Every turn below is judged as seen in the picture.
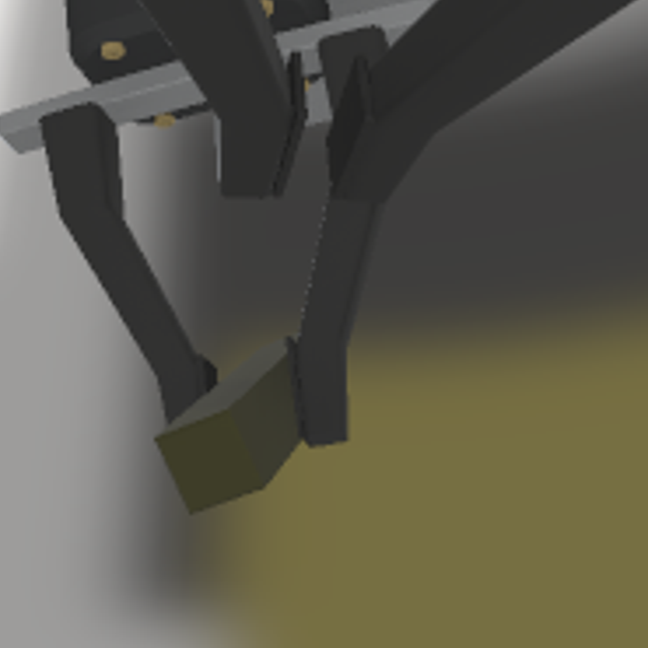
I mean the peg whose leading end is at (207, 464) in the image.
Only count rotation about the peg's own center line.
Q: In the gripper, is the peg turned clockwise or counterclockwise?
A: Counterclockwise

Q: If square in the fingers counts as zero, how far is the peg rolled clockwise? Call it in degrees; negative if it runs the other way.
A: -11
